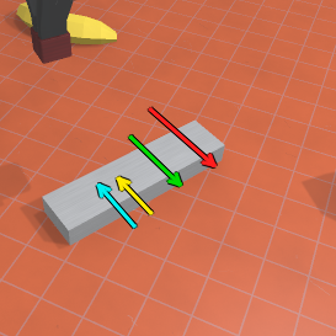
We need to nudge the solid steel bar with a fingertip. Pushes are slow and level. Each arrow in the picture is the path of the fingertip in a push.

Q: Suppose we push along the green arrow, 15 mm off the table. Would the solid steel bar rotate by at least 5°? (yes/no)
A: yes
